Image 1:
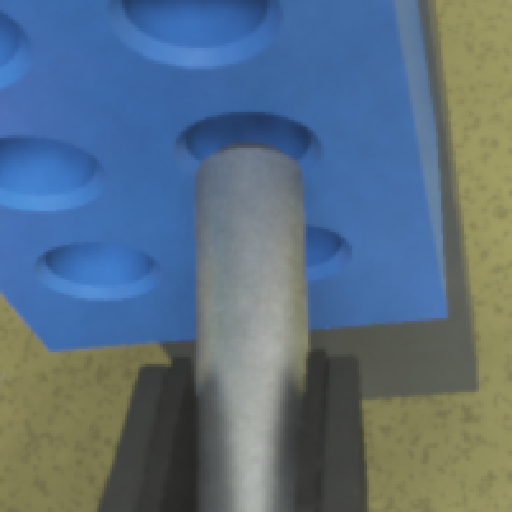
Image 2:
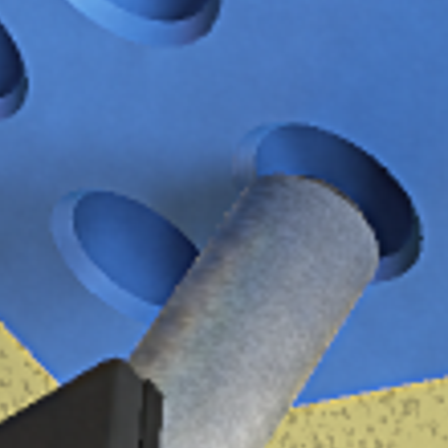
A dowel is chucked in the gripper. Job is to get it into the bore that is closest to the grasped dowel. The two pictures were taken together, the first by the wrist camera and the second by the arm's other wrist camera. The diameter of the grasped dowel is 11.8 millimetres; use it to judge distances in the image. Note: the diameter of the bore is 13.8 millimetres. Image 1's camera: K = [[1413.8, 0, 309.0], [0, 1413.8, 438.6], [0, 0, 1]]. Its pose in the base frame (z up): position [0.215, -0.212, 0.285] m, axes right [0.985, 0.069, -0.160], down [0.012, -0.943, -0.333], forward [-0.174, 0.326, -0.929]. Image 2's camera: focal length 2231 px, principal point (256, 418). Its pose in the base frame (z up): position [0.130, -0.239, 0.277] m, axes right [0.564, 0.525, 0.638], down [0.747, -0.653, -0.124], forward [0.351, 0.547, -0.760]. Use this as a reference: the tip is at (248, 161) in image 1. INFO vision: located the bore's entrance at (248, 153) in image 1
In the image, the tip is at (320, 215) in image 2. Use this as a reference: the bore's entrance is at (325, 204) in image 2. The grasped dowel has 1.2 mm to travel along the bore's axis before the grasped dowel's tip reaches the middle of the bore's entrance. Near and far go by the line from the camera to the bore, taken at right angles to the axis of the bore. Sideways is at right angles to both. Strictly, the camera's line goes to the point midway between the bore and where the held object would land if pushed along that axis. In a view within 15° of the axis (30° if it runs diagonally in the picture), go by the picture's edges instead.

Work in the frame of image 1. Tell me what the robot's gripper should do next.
It's lined up and straight, so push it straight in.
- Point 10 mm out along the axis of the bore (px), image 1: (248, 233)
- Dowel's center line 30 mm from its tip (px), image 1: (254, 415)
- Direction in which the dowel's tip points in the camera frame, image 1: [-0.03, -0.94, 0.34]
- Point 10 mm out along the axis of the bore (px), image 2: (264, 294)
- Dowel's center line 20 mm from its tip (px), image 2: (196, 404)
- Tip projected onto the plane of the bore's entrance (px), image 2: (327, 204)
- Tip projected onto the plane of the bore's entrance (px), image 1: (248, 152)
